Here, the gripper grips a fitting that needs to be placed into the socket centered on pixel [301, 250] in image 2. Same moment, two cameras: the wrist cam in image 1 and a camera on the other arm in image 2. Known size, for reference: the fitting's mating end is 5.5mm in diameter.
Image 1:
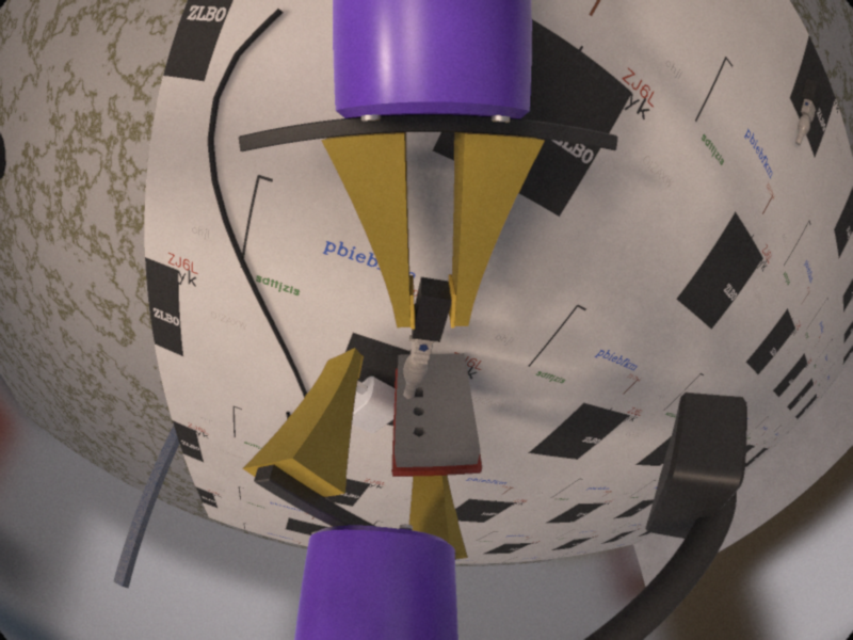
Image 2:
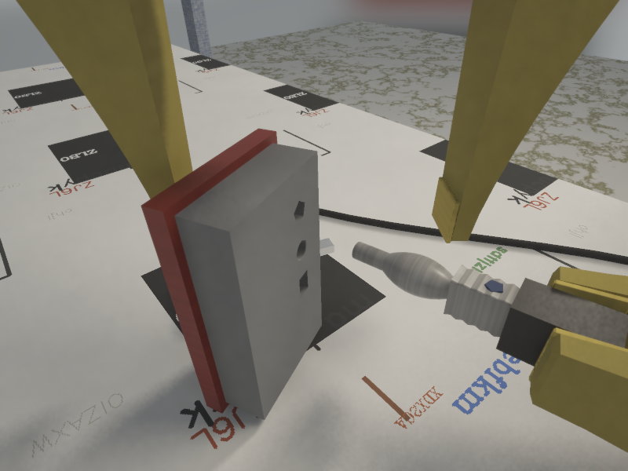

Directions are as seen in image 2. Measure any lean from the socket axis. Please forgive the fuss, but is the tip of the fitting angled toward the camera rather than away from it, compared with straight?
No
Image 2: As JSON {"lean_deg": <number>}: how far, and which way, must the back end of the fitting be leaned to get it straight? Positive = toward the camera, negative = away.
{"lean_deg": -9}
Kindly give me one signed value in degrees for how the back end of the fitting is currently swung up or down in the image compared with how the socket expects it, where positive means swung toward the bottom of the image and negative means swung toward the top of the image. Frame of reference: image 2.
+7°
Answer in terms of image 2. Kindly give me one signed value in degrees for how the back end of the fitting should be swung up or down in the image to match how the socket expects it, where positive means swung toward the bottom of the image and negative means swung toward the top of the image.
-7°
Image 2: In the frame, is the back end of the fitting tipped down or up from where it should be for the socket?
down
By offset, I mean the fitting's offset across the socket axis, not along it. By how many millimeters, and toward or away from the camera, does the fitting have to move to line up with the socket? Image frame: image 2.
2.5 mm toward the camera.
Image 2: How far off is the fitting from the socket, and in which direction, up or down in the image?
4.4 mm up
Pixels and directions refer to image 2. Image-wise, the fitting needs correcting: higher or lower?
Lower
